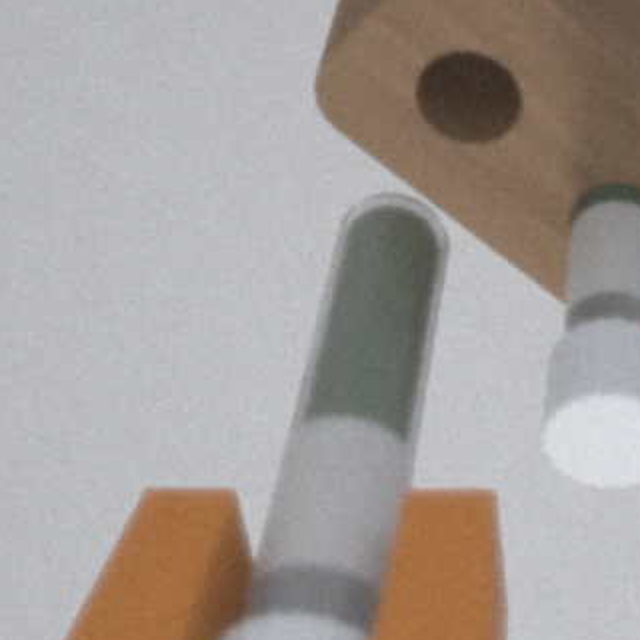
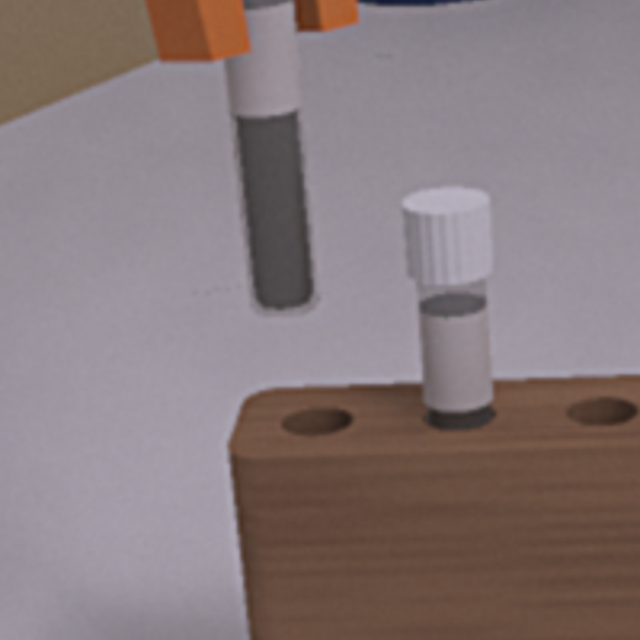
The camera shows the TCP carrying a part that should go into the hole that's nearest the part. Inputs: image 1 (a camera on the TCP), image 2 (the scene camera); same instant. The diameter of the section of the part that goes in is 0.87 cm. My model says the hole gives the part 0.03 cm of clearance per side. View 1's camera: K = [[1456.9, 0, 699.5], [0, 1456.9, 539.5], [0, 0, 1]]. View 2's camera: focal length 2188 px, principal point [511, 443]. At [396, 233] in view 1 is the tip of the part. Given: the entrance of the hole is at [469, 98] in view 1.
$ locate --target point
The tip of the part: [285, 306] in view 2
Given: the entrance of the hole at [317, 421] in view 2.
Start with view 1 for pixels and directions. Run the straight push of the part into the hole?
No. Move the part 3.8 mm to the right and 2.3 mm nearer to the camera. Then slide it straight in.
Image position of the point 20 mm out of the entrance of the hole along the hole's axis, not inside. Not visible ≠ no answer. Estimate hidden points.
[444, 242]
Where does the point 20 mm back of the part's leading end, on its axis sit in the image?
[360, 409]
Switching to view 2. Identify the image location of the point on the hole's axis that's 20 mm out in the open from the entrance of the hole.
[303, 274]
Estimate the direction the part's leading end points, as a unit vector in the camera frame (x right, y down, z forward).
[0.05, 0.91, 0.41]
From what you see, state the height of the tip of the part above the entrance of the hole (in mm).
17.4 mm
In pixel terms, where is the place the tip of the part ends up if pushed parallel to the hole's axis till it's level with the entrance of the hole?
[298, 434]
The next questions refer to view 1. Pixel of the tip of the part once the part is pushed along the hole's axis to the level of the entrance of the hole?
[421, 110]
